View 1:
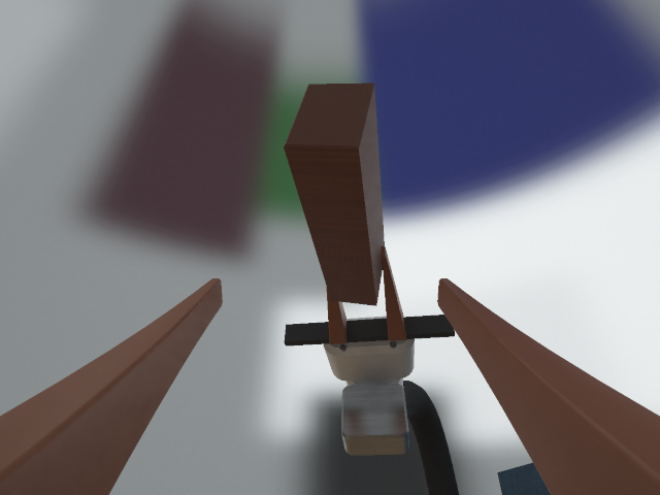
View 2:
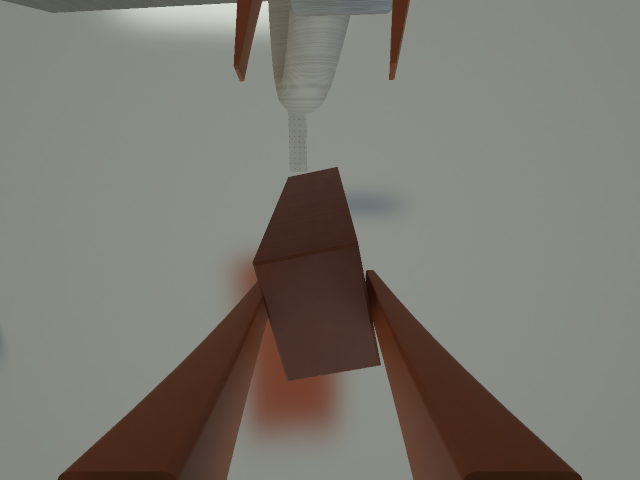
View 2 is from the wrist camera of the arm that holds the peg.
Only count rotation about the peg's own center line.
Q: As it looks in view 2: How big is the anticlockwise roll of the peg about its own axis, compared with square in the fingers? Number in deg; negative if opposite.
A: 12

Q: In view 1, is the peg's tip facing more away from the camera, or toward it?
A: Toward
